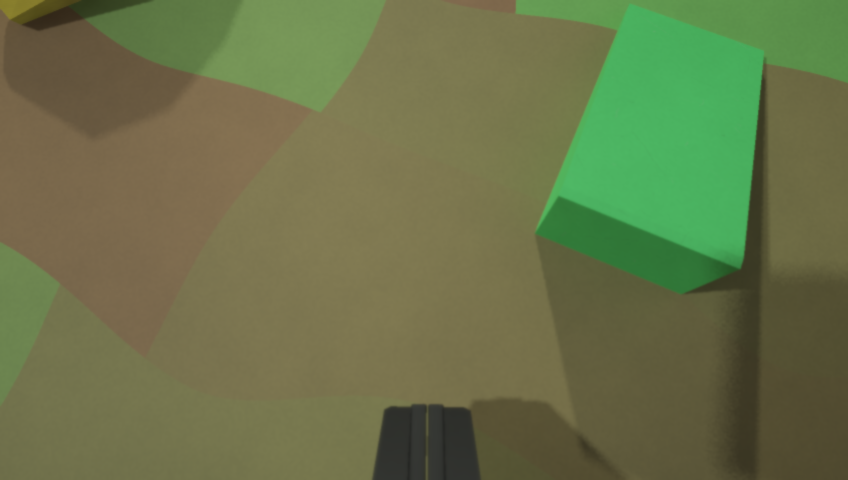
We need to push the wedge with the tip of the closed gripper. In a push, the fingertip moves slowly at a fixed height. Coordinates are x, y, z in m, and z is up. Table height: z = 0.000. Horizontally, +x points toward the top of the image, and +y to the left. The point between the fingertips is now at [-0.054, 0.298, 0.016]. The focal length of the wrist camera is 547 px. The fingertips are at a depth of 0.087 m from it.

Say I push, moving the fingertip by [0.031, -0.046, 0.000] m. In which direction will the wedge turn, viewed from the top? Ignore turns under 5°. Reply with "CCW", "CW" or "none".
CCW

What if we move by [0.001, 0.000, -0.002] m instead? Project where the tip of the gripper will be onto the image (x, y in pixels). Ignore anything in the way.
[427, 419]

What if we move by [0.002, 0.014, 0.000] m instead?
[337, 410]

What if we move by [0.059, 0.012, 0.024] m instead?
[342, 9]
